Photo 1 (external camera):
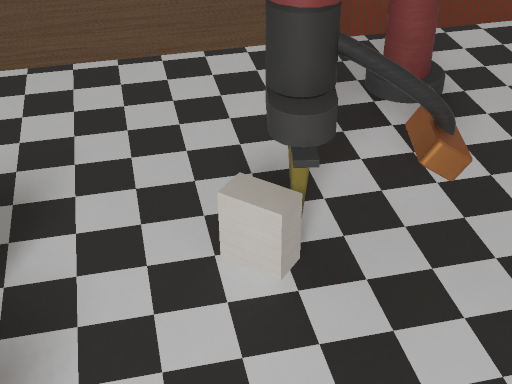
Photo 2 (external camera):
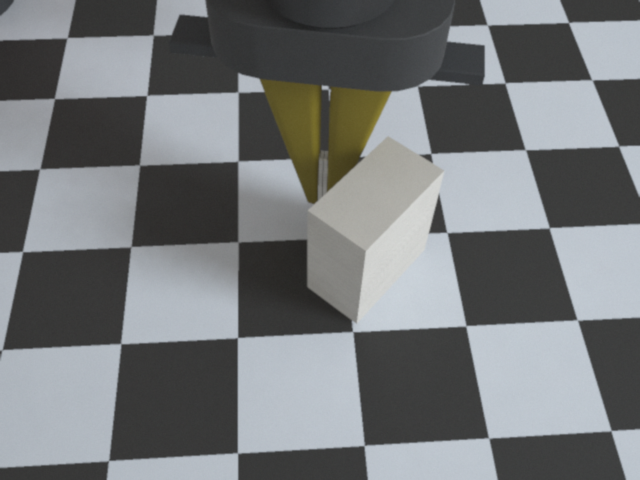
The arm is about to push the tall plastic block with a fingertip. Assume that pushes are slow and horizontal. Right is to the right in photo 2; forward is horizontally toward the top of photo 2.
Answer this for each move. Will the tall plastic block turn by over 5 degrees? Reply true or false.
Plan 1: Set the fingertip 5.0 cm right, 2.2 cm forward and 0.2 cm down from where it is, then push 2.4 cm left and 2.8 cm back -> true
